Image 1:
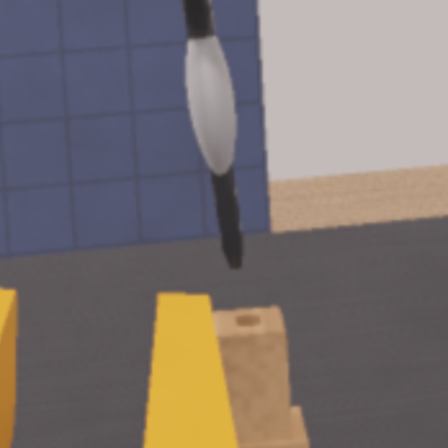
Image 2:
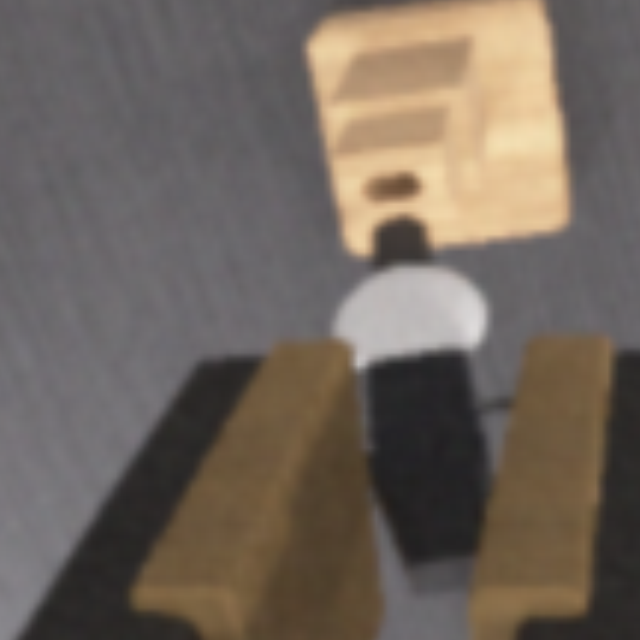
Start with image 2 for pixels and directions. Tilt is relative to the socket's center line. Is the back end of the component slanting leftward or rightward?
It slants rightward.
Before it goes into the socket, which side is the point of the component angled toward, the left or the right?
It's angled toward the left.
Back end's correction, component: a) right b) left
b
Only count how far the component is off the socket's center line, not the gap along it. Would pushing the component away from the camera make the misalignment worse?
Yes
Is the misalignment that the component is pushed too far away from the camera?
Yes
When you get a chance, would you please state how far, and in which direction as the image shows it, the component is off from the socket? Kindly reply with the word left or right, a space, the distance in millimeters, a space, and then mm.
right 1.5 mm
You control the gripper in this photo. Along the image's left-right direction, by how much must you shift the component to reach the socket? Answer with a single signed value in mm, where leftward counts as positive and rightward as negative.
+1.5 mm
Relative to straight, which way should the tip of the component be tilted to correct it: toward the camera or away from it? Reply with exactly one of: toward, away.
away
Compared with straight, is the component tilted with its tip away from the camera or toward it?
It's tilted with its tip toward the camera.
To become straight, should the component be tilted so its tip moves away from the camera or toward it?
It should be tilted so its tip moves away from the camera.
